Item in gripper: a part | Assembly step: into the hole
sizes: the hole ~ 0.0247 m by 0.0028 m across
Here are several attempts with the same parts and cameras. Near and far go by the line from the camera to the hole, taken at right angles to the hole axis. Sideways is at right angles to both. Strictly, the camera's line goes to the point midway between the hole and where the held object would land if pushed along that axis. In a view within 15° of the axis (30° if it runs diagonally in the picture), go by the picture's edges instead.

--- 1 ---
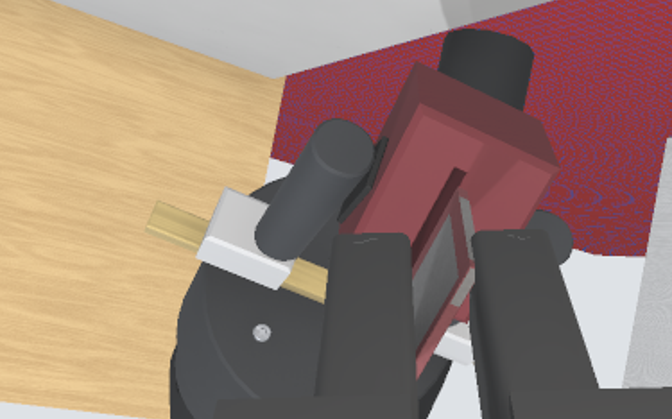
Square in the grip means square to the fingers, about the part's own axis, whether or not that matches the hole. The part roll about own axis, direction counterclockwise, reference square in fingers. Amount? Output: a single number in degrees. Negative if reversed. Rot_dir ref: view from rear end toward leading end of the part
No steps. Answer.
-27.0
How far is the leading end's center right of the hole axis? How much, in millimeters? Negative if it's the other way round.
-0.1
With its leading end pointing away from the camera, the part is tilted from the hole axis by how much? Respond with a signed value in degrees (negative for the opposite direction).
0.1
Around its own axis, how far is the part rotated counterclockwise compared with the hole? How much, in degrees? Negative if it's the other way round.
0.0
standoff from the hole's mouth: 8.5 mm

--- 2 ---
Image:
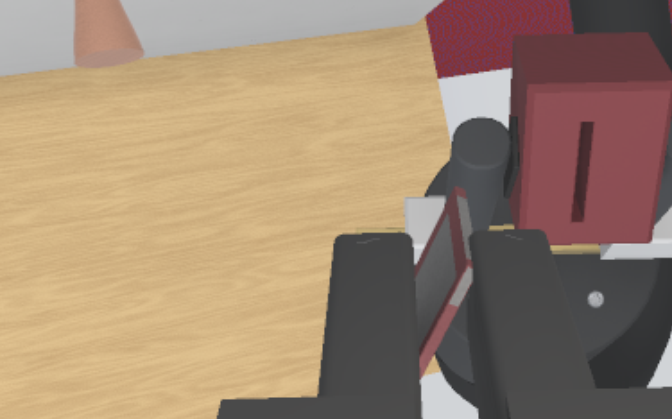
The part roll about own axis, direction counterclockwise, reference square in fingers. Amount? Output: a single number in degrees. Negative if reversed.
-24.4
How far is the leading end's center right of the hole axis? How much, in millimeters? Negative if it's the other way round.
-32.4
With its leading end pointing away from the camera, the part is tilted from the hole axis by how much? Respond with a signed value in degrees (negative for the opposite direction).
5.5
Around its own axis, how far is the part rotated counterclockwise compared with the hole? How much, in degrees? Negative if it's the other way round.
-24.4
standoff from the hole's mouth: 28.5 mm

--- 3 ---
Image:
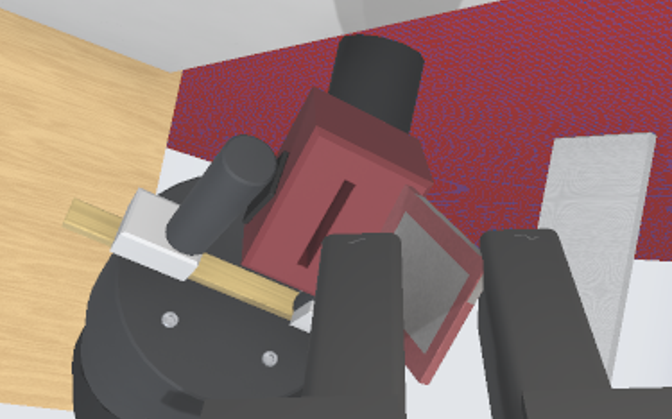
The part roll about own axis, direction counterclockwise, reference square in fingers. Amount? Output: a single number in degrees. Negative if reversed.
-31.4
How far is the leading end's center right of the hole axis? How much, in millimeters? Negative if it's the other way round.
11.0
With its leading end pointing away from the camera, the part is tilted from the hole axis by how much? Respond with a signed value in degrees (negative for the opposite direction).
-3.9
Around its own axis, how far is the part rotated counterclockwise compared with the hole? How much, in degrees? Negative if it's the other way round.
0.2
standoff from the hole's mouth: 41.9 mm

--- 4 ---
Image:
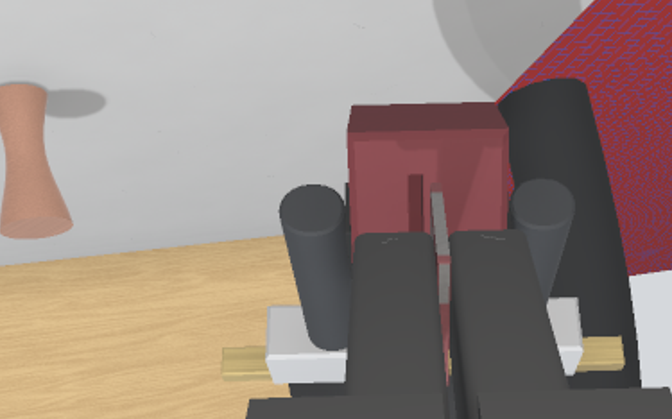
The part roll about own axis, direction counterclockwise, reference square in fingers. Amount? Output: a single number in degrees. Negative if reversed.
-0.7
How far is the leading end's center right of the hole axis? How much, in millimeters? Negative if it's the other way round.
3.5
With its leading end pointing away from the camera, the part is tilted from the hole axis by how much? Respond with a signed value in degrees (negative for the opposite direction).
-8.1
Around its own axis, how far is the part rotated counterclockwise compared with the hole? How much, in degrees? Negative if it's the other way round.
-0.7
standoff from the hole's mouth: 4.2 mm

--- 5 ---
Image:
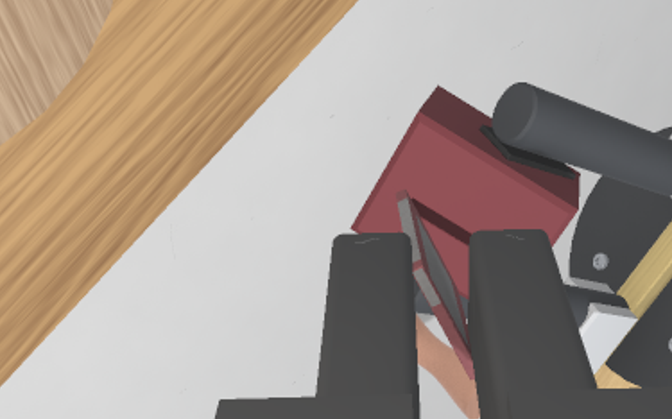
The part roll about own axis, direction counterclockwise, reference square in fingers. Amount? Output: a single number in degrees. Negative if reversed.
24.4
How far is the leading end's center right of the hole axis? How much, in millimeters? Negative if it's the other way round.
-5.0
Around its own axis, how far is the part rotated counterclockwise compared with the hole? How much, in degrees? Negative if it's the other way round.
-35.1
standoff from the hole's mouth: 23.4 mm

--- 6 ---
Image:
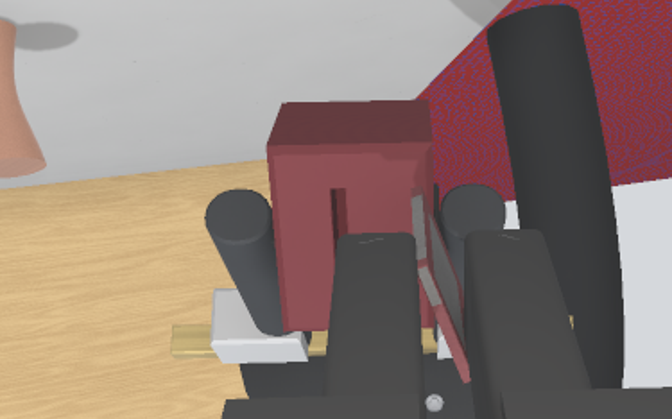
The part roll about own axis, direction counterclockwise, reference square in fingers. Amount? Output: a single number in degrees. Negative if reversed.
19.4
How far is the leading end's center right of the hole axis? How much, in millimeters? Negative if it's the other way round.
18.6
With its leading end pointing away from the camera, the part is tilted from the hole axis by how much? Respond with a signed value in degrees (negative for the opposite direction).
-2.3
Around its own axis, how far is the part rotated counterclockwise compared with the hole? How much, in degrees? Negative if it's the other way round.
19.4
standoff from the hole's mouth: 0.6 mm

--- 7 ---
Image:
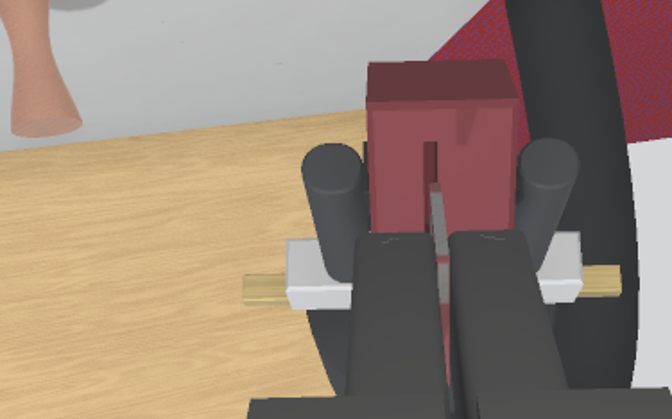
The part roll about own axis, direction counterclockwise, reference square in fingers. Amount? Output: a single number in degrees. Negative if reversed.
0.0
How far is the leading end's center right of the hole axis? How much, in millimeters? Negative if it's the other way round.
0.0
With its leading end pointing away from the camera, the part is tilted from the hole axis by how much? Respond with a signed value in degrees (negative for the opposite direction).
0.0
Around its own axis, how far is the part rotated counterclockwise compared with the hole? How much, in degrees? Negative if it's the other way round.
0.0
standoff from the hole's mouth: 20.2 mm

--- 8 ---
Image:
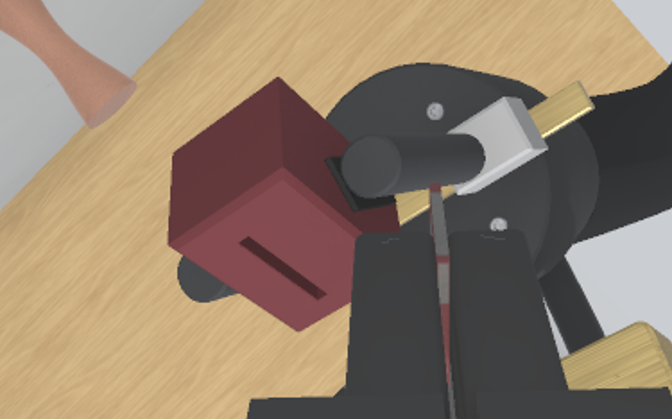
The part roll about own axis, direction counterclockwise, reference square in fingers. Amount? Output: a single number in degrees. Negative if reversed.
0.0
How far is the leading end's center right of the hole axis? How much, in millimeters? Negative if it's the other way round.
30.8
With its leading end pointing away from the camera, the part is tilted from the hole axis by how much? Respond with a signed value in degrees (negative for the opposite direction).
19.9
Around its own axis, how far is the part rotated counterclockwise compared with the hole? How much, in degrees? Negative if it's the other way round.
-36.4
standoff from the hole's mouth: 9.5 mm
